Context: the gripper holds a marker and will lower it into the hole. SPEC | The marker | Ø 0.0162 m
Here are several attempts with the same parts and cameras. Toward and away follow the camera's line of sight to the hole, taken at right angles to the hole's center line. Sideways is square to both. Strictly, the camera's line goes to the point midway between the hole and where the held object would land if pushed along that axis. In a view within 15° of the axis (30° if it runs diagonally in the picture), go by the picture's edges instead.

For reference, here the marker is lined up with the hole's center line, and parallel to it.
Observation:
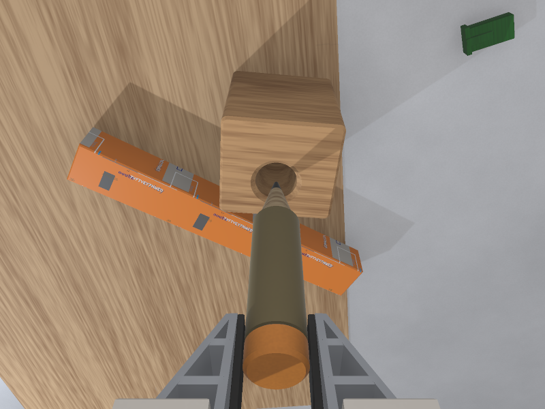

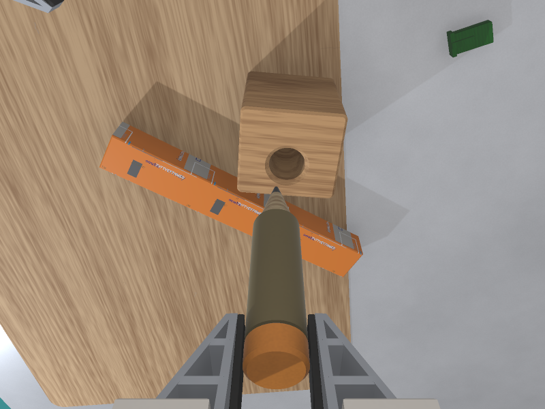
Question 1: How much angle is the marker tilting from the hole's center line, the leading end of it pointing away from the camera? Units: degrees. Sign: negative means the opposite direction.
0.0
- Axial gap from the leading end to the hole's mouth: 28 mm

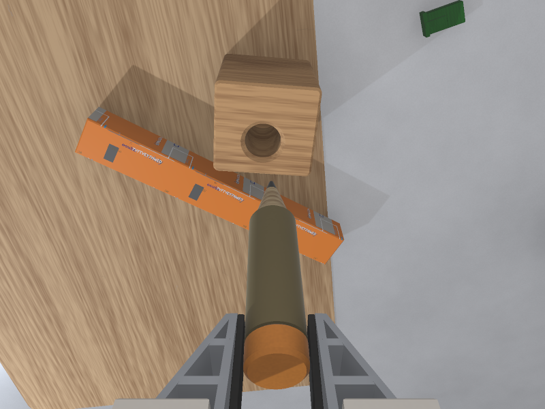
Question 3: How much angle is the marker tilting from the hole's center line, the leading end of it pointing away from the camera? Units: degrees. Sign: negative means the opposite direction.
-4.0
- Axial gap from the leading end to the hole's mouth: 33 mm

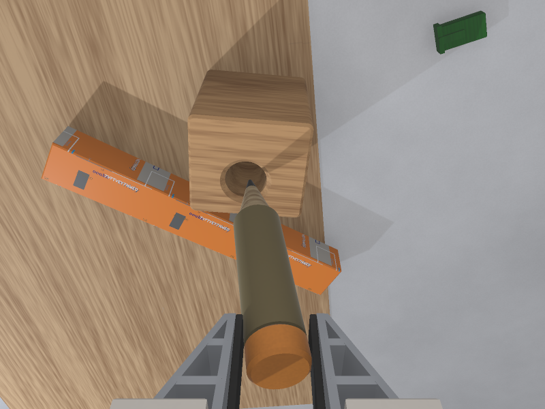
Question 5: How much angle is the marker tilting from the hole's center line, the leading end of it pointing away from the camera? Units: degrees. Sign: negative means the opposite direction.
-0.2
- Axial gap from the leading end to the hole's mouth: 1 mm

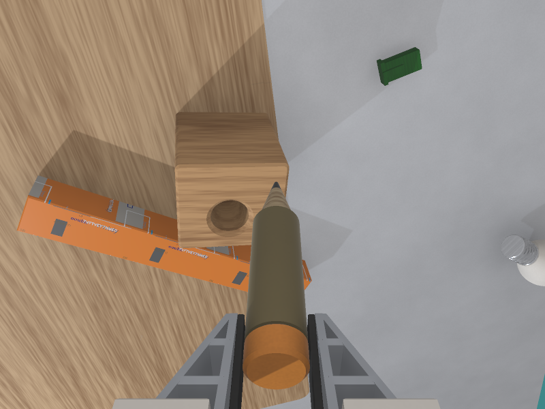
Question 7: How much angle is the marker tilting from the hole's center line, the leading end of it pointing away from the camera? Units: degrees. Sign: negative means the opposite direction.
2.4
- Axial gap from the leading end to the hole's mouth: 8 mm

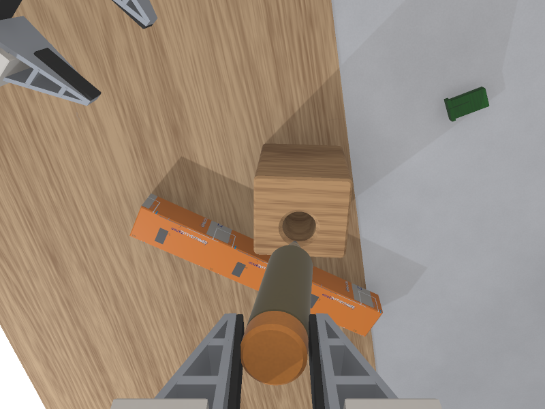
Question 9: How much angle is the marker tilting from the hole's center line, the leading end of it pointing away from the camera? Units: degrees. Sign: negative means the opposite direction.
11.3
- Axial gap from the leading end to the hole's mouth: 30 mm

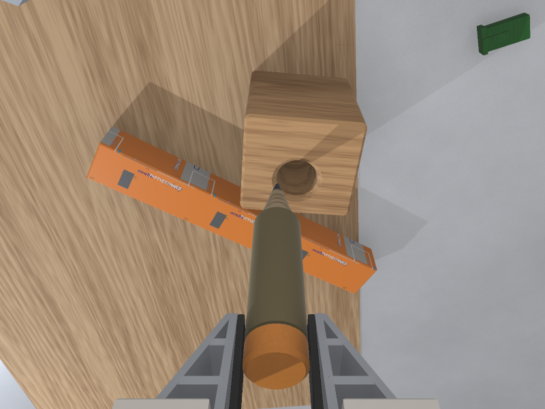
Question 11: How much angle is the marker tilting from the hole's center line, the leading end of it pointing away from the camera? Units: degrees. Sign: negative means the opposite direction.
0.2
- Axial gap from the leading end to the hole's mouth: 3 mm

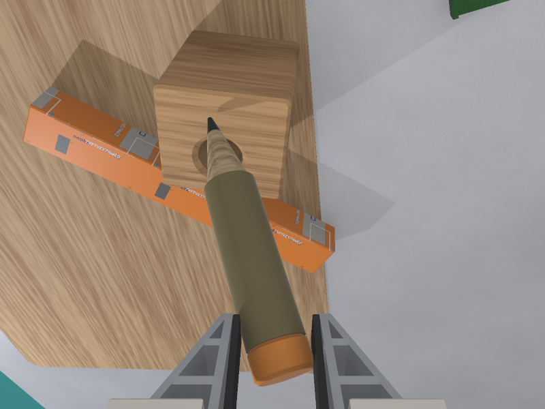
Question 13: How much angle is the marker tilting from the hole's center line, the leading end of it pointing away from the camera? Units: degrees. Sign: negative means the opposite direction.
-12.3
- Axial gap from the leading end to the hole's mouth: 2 mm
